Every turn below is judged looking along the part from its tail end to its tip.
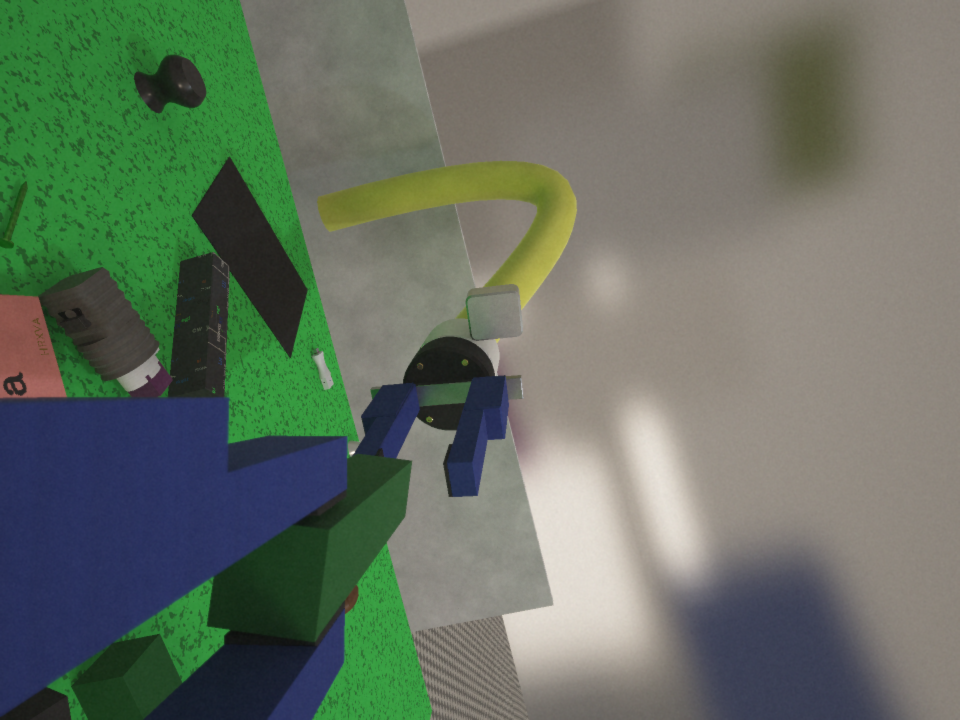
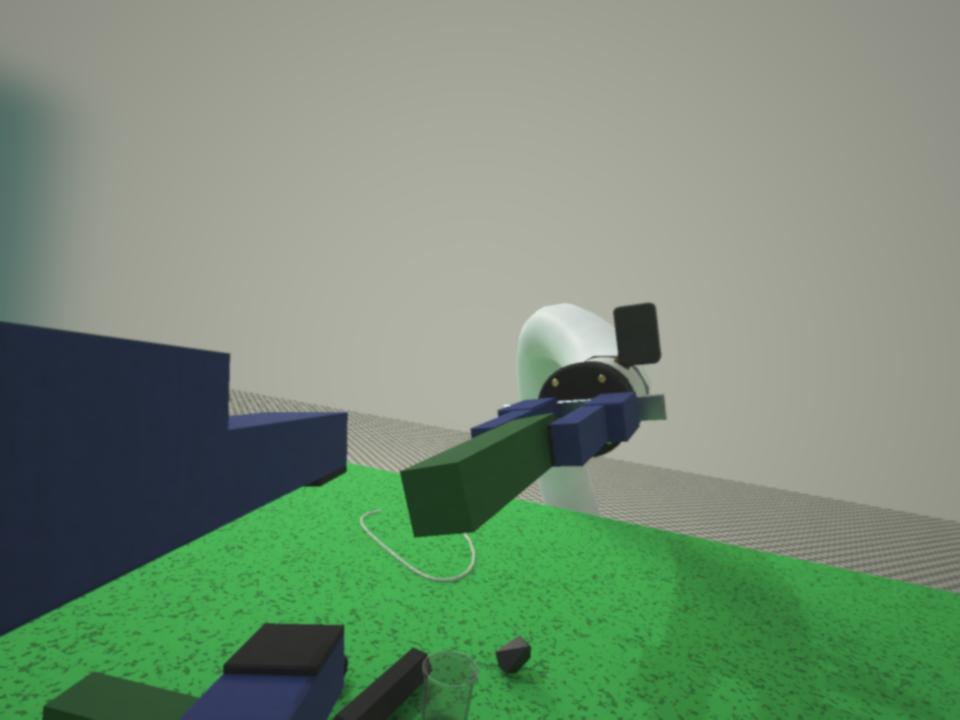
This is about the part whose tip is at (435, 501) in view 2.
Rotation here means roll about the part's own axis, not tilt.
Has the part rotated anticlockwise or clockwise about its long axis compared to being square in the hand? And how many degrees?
6.7° clockwise
